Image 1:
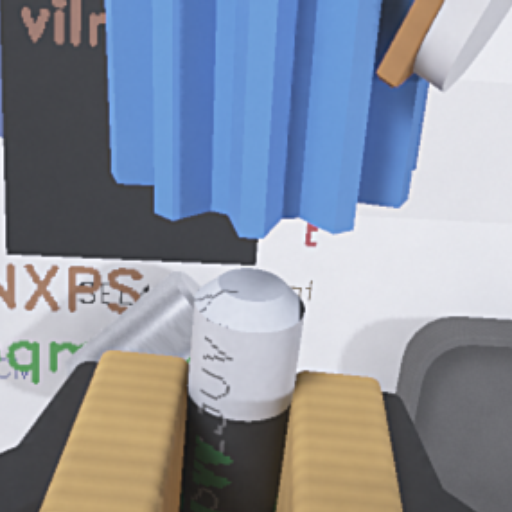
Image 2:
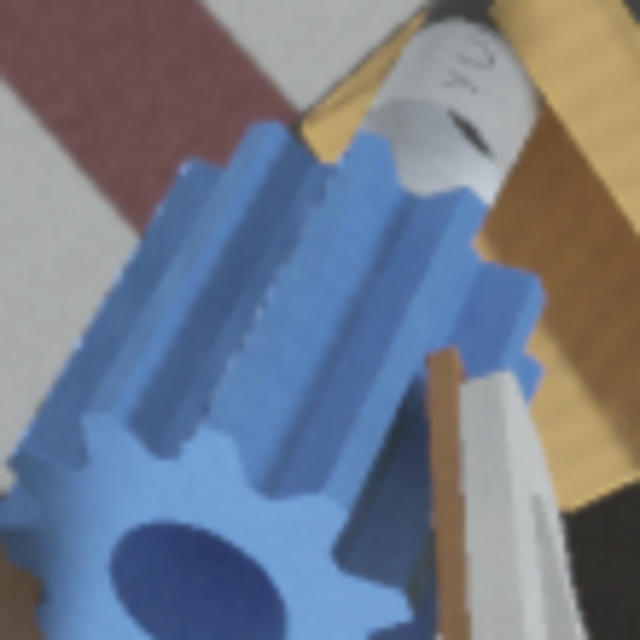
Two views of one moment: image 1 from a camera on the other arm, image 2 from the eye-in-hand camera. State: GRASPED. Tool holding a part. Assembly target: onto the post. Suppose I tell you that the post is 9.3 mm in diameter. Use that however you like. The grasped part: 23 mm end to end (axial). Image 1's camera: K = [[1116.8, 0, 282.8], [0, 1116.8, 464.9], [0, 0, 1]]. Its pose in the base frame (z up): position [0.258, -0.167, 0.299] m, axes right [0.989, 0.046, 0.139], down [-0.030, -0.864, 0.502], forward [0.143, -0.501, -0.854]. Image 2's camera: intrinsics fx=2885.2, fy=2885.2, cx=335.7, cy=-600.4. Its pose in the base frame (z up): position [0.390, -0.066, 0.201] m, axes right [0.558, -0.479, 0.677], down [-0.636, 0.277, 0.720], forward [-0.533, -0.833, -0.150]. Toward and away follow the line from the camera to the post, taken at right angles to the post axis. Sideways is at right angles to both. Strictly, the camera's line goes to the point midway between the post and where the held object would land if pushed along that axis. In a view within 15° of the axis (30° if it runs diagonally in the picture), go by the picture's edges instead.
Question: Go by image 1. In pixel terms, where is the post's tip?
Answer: (252, 284)
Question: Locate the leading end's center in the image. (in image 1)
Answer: (264, 161)
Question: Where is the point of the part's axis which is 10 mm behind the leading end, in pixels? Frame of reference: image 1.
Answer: (271, 30)
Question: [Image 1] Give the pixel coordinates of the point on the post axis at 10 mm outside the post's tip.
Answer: (265, 170)
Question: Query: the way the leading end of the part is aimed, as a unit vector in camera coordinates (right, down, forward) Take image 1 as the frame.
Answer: [-0.07, 0.75, 0.66]
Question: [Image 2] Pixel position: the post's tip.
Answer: (415, 181)
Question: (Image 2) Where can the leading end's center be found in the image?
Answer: (351, 288)
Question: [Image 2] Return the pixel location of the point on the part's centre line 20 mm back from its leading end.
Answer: (220, 551)
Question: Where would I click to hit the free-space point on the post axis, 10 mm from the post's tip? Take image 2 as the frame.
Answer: (358, 282)
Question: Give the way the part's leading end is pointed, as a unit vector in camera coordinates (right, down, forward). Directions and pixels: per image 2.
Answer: [0.34, -0.42, 0.84]
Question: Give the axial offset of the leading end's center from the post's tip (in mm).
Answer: 10.7 mm
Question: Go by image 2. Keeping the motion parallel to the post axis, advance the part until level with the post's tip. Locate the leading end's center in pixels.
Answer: (412, 180)
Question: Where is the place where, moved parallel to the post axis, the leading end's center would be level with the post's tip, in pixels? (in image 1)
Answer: (250, 283)
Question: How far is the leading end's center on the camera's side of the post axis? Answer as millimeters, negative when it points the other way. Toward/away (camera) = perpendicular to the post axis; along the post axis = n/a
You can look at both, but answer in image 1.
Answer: -0.1
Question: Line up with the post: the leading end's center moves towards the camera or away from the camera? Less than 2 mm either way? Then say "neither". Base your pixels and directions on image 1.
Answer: neither
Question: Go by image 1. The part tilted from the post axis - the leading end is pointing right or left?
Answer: Right
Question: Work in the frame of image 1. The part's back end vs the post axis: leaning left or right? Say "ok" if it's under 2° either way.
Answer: Left
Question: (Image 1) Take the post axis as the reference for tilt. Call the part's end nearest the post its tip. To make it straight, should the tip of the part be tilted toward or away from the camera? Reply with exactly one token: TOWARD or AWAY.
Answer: TOWARD
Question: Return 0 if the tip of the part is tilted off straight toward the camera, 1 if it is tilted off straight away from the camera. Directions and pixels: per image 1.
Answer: 1
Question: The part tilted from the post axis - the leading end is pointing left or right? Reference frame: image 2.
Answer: Left
